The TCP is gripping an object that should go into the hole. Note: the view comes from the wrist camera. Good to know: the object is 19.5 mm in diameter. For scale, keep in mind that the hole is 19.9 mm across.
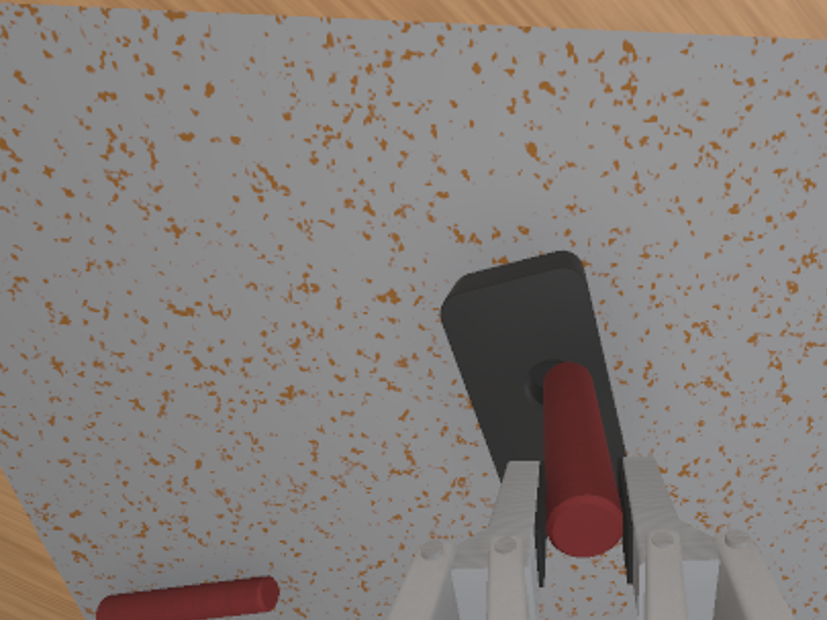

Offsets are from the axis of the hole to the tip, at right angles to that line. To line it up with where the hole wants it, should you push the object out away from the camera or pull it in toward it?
Push out
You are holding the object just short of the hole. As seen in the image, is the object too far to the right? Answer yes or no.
Yes
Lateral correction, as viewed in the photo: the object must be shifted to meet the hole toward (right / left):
Left
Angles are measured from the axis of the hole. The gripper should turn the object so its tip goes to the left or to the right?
So the tip goes to the right.
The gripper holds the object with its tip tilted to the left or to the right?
The tip is tilted to the left.
